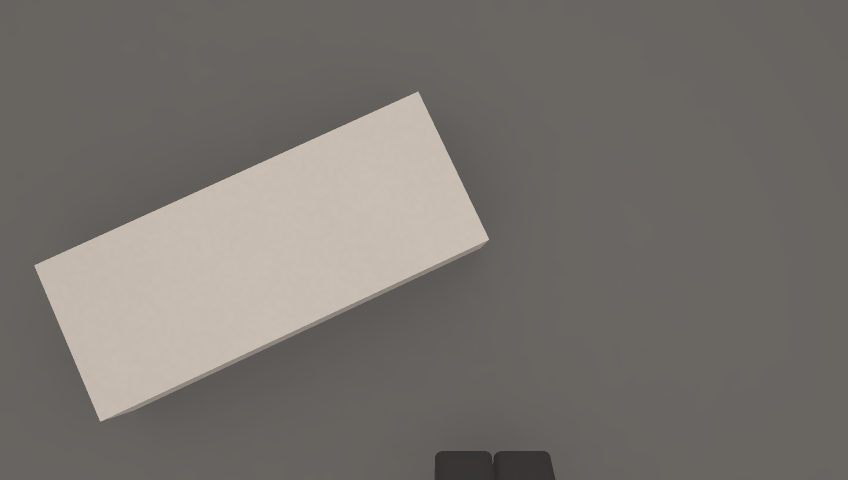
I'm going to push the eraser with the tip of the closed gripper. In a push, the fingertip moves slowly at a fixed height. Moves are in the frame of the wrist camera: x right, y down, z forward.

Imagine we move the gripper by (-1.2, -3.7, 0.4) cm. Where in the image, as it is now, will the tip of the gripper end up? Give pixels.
(397, 178)

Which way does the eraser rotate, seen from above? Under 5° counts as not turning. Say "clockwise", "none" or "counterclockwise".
counterclockwise

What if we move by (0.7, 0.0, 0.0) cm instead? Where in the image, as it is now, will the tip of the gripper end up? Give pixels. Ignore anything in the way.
(549, 473)

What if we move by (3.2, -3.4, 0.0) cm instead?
(747, 197)
